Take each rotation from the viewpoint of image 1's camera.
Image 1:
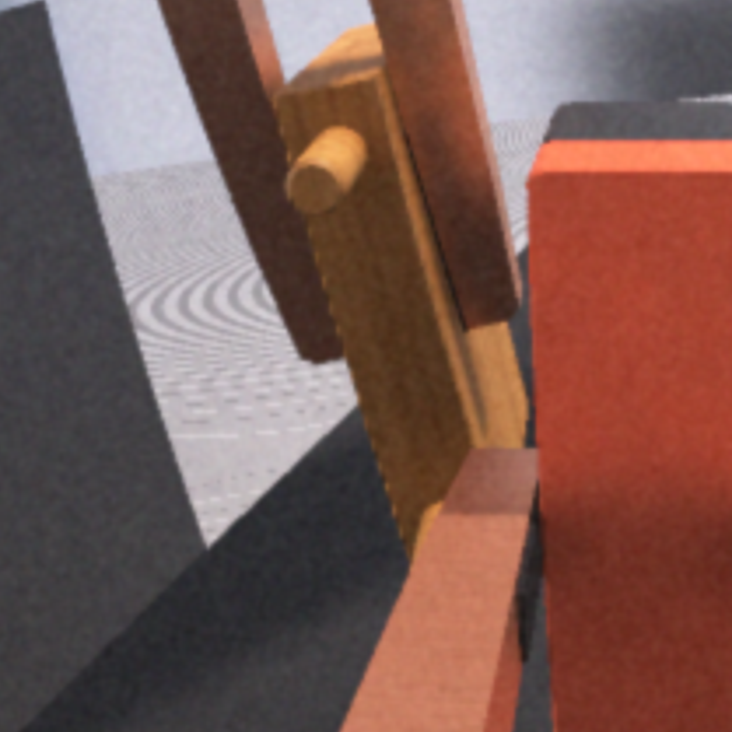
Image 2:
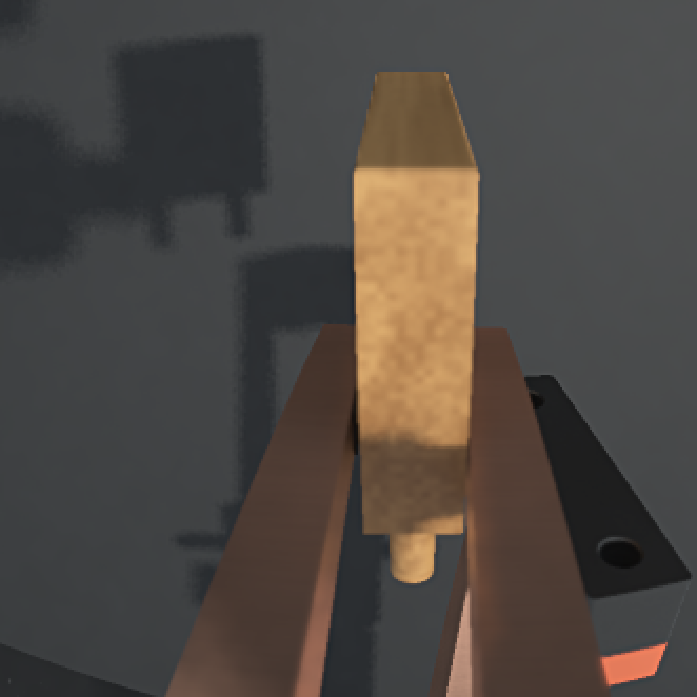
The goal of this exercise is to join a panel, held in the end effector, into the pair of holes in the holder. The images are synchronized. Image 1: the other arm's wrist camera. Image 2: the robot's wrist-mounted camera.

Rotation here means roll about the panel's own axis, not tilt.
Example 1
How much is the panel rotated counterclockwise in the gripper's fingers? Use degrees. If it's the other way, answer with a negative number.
-2
